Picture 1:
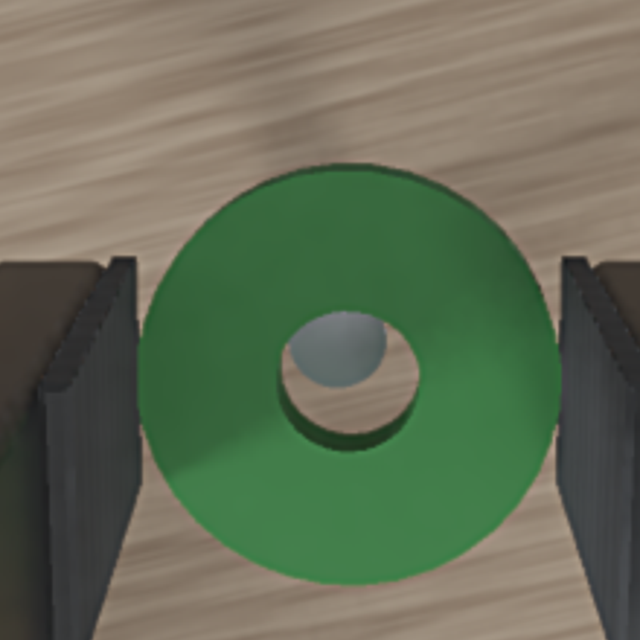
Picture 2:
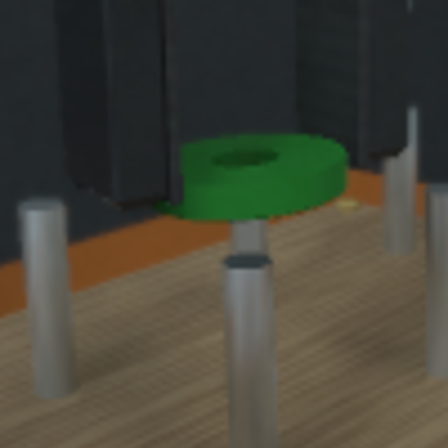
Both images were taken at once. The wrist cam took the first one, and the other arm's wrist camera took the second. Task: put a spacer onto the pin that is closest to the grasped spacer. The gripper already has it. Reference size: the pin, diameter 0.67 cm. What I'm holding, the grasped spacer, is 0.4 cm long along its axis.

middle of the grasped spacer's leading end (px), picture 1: (350, 365)
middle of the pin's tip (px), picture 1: (337, 340)
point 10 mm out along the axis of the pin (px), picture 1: (336, 378)
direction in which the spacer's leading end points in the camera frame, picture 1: [0.04, -0.17, 0.98]
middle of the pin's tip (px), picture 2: (246, 261)
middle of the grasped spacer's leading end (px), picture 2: (247, 191)
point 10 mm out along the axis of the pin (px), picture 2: (243, 186)
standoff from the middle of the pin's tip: 9 mm
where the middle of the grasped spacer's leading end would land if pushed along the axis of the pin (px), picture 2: (250, 258)
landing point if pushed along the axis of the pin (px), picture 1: (350, 333)

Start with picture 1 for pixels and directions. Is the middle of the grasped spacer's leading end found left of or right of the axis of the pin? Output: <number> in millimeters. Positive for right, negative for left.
1

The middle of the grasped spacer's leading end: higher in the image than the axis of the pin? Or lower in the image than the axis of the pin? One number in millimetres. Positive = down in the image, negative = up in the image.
-1

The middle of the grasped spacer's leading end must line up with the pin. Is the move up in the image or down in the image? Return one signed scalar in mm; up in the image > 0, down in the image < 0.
-1
